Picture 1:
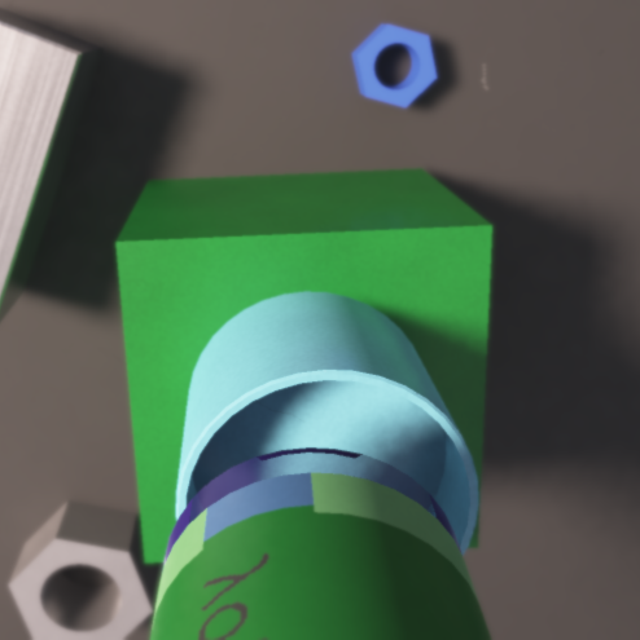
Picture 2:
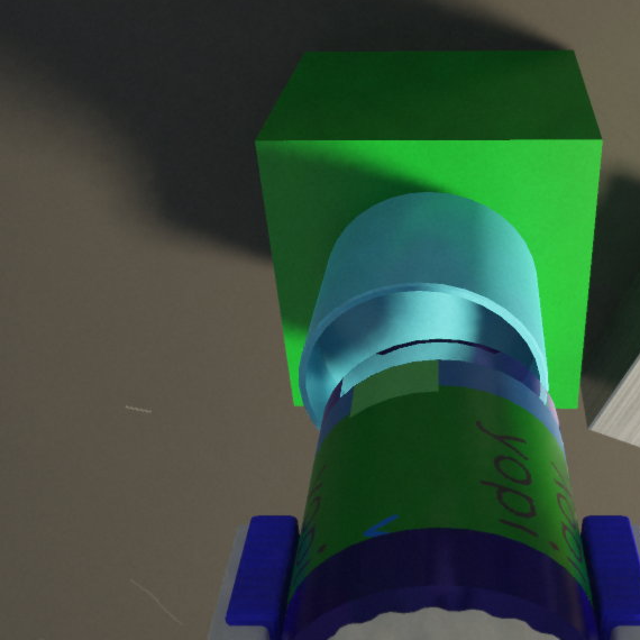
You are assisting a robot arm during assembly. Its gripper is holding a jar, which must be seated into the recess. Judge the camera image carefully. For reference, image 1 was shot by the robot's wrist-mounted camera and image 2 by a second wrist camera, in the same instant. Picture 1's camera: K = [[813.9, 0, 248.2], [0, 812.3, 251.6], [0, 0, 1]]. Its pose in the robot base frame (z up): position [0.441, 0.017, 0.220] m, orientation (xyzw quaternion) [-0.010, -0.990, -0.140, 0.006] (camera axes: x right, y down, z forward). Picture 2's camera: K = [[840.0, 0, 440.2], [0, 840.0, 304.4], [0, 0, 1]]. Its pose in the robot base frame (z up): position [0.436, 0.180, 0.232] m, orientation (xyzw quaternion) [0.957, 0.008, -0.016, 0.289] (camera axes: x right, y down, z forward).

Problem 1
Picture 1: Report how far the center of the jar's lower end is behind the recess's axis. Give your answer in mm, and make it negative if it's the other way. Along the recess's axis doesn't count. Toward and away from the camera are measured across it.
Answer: 0
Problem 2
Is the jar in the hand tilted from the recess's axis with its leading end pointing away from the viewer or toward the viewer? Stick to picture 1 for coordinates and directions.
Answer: Toward
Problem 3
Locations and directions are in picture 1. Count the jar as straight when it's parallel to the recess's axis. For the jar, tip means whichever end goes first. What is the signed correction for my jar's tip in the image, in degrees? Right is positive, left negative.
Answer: -2.3°
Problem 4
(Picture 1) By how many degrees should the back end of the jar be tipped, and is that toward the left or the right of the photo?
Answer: 2.3°, toward the right.
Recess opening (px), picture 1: (328, 510)
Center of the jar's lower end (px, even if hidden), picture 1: (311, 566)
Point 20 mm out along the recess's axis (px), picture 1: (345, 606)
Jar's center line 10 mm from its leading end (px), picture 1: (315, 622)
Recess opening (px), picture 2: (422, 389)
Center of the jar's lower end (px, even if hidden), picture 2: (440, 429)
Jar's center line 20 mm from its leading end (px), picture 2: (440, 519)
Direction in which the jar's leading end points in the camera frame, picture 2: [0.00, -0.52, 0.85]
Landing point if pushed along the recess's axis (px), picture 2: (442, 386)
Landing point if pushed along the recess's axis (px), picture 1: (304, 516)
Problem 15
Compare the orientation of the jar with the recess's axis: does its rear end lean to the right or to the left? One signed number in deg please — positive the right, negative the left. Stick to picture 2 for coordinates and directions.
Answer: 1.9
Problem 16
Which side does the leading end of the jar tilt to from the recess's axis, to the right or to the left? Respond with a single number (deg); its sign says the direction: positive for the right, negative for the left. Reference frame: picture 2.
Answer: -1.9
